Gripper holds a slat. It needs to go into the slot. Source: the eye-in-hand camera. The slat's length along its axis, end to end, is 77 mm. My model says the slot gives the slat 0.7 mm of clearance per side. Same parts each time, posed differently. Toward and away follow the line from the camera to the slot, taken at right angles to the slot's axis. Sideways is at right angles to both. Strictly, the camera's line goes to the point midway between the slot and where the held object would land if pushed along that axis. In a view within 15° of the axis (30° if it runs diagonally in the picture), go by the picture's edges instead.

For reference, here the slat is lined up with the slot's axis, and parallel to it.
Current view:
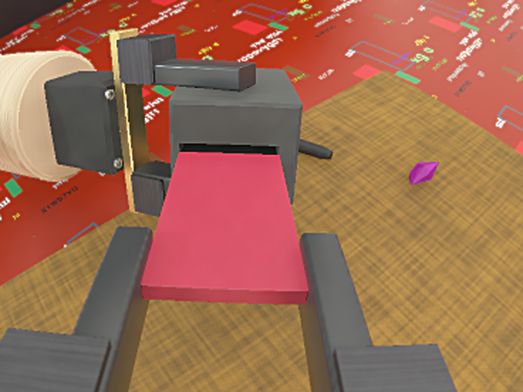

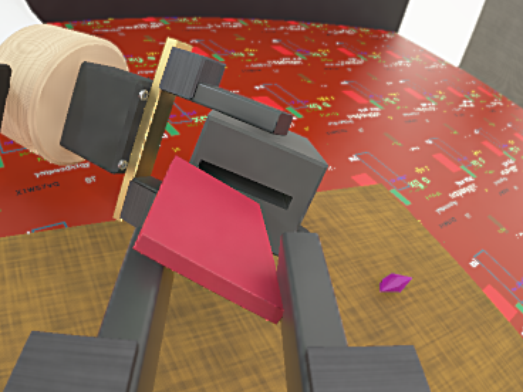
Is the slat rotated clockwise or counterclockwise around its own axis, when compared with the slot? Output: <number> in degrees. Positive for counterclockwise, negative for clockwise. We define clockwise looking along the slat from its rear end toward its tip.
-9

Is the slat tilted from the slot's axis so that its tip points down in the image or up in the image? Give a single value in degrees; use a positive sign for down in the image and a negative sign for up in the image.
-1

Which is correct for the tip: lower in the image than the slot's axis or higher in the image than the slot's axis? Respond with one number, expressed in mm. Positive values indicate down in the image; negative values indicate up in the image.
0

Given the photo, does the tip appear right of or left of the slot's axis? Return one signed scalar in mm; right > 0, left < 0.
-11

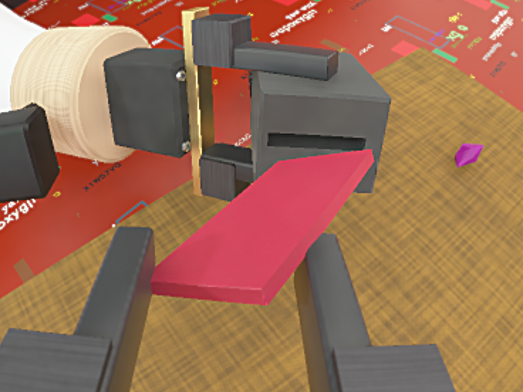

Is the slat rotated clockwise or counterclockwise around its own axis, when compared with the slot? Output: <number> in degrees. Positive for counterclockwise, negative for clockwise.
25

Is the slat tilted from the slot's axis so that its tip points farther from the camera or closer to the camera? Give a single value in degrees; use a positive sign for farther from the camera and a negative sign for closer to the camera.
14

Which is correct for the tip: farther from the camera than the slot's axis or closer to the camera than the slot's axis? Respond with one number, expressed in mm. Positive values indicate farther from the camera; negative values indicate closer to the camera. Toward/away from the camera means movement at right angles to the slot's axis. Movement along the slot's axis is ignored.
0

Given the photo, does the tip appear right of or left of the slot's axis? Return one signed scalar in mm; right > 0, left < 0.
0

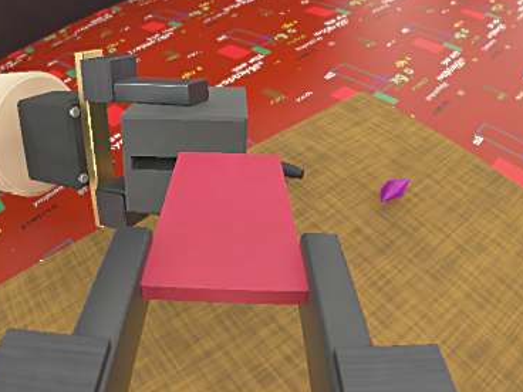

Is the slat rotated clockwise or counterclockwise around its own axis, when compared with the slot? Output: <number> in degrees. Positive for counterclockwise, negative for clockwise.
0

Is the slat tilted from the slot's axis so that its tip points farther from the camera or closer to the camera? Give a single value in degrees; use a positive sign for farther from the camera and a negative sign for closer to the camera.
-3

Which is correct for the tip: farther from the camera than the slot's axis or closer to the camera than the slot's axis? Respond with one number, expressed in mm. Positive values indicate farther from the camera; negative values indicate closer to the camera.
-10

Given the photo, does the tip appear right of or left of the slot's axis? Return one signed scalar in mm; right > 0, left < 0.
18

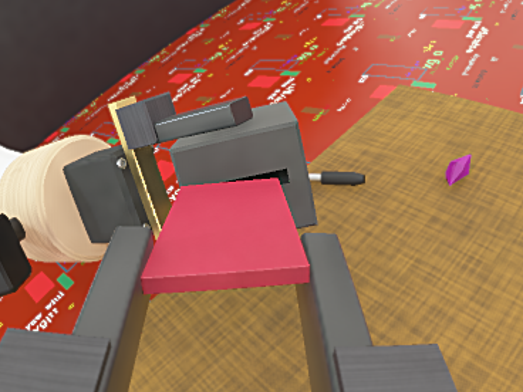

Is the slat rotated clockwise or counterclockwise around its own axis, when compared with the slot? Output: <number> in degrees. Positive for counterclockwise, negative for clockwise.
-8

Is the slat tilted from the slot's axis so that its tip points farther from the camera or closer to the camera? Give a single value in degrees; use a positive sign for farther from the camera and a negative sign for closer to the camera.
3

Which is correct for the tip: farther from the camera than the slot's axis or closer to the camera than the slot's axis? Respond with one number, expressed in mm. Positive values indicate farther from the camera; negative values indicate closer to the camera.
1

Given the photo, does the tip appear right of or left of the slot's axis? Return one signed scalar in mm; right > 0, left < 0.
-3

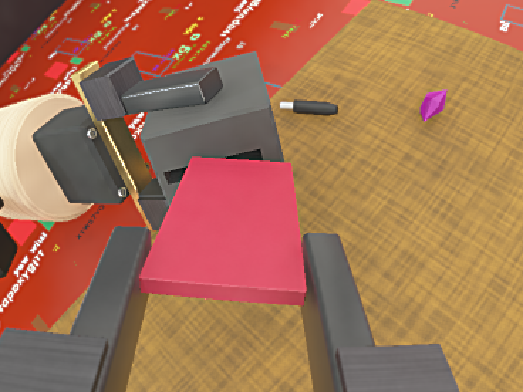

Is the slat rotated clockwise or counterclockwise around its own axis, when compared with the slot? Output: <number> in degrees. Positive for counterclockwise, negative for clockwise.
-17

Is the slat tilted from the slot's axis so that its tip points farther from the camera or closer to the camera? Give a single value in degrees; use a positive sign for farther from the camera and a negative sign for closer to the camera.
10

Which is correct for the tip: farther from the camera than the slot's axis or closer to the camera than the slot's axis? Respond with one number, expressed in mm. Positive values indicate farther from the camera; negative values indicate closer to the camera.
-2

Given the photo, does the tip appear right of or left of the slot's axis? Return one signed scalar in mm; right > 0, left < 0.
10

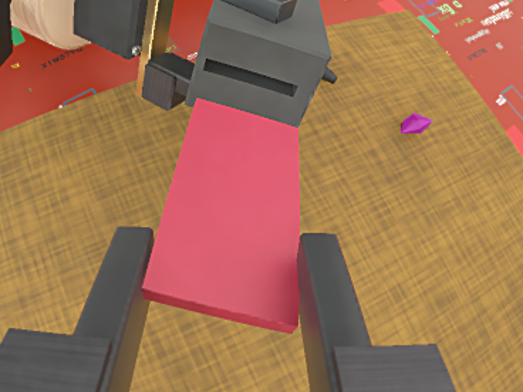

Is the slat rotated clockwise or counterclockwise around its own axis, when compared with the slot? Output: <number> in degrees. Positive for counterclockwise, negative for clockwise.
0

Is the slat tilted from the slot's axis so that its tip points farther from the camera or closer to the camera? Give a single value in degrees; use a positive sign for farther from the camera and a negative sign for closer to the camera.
0

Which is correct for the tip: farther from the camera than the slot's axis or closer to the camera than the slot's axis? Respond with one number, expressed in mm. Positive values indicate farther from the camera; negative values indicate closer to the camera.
0

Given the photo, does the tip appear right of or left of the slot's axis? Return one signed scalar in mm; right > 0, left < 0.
0

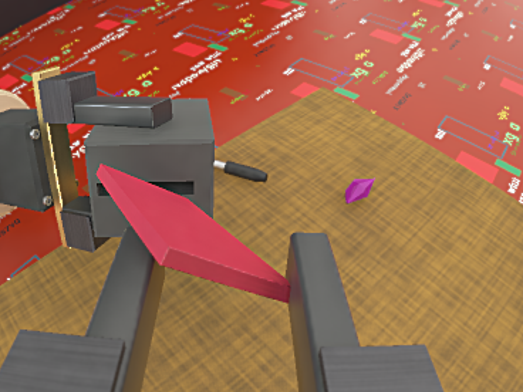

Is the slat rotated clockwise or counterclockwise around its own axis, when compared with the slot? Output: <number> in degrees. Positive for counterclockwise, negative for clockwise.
-29

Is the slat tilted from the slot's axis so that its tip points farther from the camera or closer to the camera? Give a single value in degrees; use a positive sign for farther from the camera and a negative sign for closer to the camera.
13

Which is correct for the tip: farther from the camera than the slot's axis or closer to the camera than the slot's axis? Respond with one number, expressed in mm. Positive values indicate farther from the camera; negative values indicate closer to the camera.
-4

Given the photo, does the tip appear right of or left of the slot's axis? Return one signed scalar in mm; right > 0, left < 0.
-1
